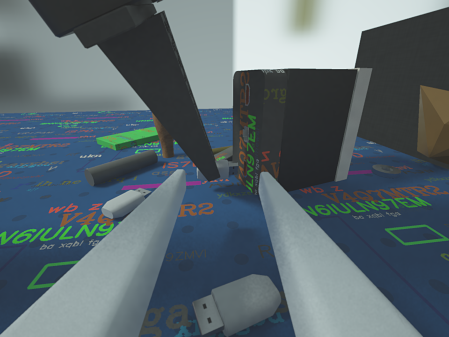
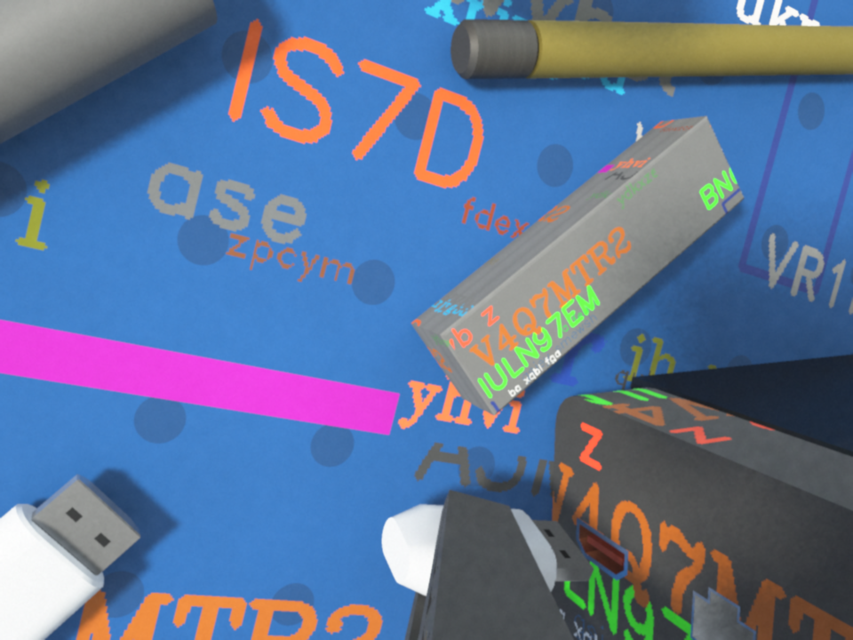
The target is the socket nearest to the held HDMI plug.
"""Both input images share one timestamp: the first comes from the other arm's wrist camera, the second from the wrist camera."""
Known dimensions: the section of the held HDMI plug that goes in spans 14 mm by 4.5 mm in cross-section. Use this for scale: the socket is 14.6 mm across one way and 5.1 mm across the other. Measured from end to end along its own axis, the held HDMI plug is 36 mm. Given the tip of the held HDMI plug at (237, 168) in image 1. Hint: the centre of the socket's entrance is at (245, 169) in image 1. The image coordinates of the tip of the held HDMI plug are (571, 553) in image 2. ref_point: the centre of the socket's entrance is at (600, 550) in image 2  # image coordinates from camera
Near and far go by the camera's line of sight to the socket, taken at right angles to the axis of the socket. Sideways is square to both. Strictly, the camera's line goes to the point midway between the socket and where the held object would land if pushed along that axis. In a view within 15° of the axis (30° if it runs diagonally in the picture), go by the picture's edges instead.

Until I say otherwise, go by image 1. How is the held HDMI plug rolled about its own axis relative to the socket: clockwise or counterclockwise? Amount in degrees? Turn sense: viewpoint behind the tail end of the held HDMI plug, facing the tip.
Clockwise, 15°

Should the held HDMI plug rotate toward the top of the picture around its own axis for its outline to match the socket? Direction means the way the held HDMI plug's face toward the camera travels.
Yes

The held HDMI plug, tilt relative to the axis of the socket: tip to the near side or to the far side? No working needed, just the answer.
Near side

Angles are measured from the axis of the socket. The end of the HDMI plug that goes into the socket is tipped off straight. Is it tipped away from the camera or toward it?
toward

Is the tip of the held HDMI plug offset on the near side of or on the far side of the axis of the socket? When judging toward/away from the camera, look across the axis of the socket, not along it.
Far side
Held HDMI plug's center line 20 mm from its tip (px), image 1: (215, 170)
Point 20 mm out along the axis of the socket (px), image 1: (225, 172)
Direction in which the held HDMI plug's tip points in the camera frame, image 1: [0.98, -0.08, 0.19]
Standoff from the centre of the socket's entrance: 7 mm
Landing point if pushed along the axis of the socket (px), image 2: (604, 547)
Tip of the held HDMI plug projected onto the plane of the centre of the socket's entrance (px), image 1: (244, 167)

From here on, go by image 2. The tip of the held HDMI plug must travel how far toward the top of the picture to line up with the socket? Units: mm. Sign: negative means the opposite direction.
-1
